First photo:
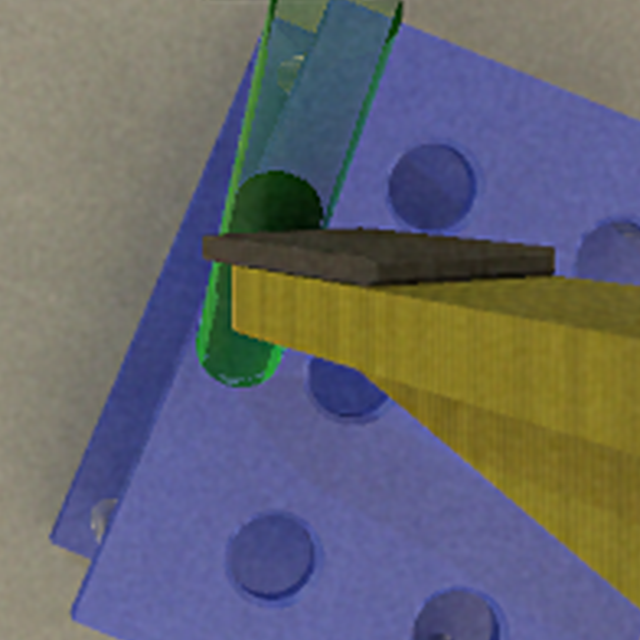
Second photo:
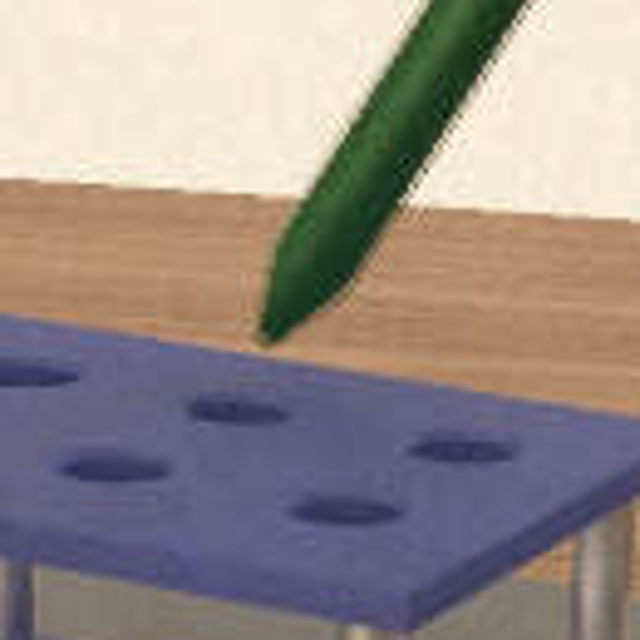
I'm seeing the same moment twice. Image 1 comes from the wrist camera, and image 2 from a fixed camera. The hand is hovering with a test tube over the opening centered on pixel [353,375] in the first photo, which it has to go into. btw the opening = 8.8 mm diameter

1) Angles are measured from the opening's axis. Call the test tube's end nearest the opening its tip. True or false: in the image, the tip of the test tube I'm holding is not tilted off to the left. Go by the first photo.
True
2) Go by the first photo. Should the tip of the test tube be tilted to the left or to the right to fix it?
The tip should be tilted to the left.
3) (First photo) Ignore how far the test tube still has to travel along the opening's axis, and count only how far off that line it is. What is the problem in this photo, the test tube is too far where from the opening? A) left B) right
A
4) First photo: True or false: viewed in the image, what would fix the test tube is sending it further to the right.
True
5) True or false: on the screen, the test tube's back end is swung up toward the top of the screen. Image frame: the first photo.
True
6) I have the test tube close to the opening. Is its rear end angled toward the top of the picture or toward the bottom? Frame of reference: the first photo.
Top
